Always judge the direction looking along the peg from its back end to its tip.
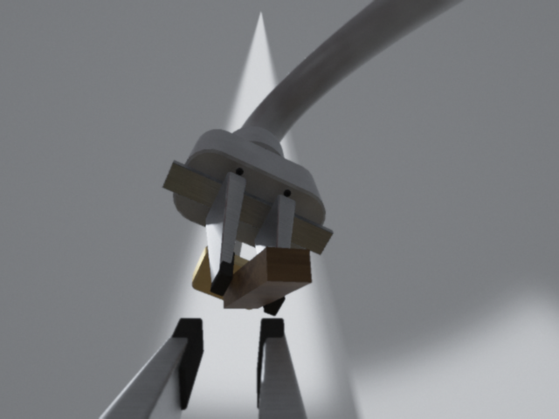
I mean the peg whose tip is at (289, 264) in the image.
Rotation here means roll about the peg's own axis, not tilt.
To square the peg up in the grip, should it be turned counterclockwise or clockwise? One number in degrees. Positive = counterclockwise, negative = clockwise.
20

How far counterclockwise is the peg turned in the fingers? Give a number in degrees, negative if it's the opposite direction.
-20
